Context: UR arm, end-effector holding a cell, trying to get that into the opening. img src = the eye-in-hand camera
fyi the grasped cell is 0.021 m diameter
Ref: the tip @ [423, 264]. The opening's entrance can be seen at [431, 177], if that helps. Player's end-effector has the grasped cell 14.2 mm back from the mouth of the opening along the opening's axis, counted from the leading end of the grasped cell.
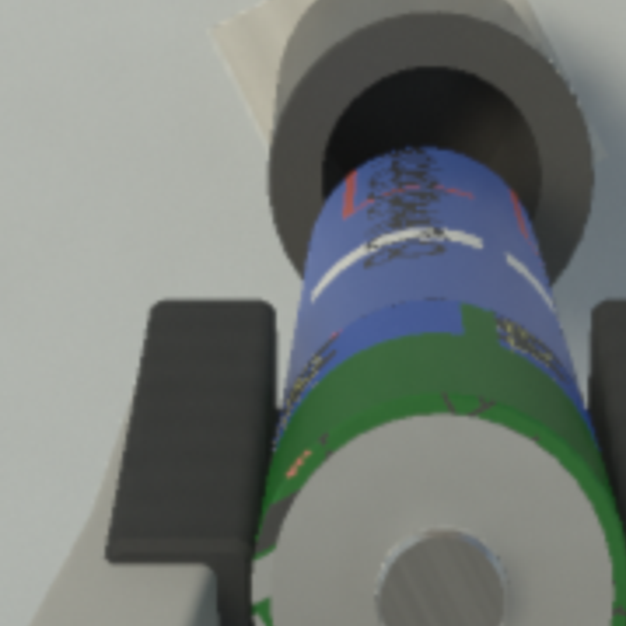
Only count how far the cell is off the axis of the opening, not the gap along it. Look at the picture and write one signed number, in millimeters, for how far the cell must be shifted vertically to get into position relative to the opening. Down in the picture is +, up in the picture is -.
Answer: -4.5 mm
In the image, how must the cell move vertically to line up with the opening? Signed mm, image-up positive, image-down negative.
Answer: +4.5 mm
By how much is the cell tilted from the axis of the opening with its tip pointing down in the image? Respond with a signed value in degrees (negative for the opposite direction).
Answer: +1
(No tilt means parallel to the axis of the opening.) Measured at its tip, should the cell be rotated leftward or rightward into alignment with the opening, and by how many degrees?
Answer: Leftward, 2°
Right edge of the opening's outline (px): [541, 176]
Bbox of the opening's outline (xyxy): [321, 66, 541, 289]
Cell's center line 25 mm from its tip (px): [427, 346]
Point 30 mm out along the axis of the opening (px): [453, 262]
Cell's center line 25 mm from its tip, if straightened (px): [440, 353]
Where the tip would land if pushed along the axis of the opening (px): [415, 224]
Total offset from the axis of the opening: 4.8 mm
